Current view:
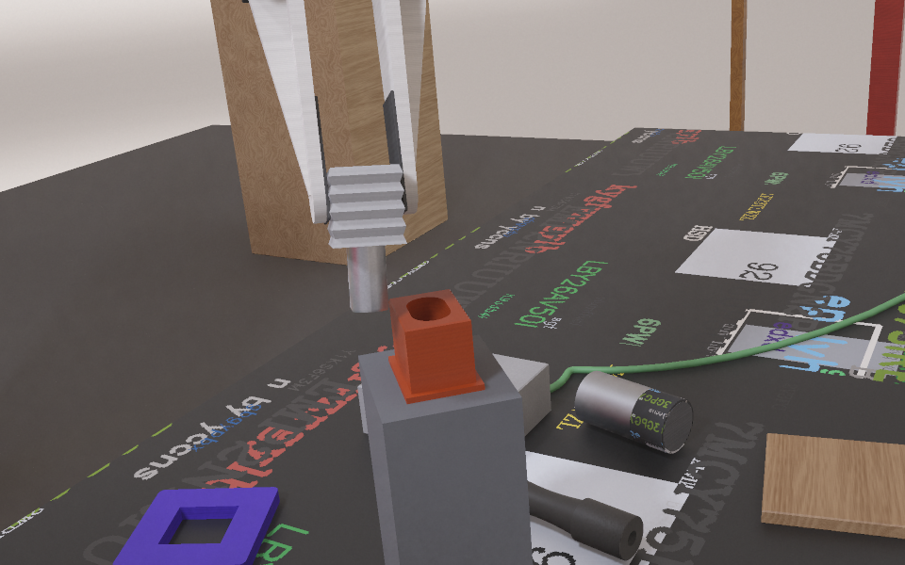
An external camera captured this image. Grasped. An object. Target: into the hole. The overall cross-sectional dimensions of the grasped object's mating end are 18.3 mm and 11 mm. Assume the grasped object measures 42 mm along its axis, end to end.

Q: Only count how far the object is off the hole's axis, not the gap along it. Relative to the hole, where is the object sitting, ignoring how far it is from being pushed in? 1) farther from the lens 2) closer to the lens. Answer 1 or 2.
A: 2
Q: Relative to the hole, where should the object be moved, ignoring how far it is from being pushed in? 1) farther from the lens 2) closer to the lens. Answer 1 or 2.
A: 1
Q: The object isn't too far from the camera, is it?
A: No, it isn't.
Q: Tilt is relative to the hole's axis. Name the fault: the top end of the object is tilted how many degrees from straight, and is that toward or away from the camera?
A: 16.3 degrees away from the camera
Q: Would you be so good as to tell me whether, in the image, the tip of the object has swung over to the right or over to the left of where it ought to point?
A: It has swung 2.8° over to the left.
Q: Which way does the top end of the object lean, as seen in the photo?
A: Right
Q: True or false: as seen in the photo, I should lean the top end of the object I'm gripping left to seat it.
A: True
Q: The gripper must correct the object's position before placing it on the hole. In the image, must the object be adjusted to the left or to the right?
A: To the right
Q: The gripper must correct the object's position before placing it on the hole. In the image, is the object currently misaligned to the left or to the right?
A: To the left
